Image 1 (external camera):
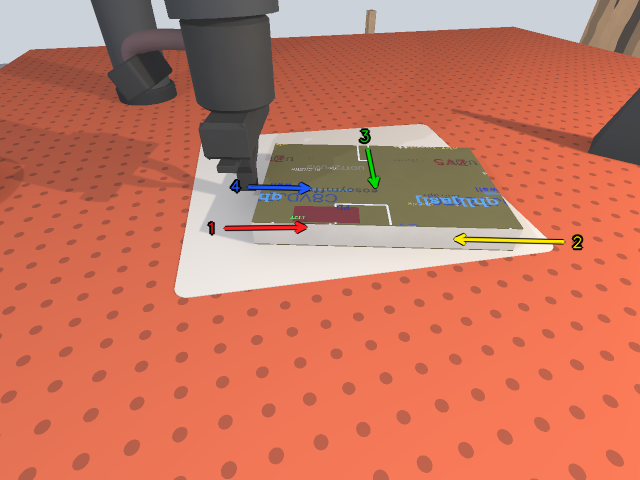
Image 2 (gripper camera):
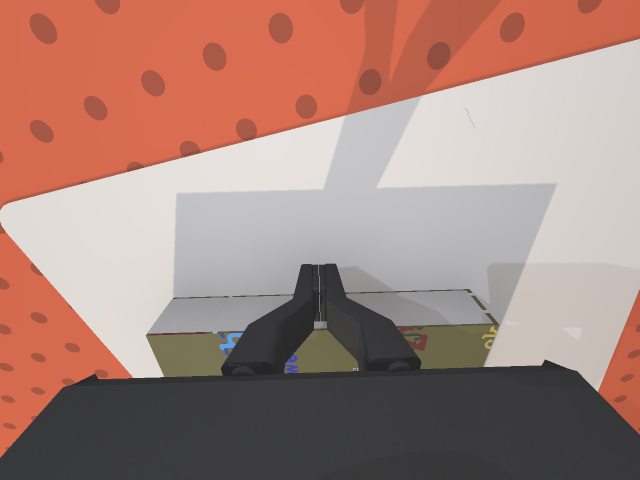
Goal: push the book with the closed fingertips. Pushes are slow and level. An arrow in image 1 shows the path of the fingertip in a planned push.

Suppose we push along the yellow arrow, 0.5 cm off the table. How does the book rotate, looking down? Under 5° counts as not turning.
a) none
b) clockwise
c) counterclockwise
b

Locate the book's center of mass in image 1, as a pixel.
(376, 189)
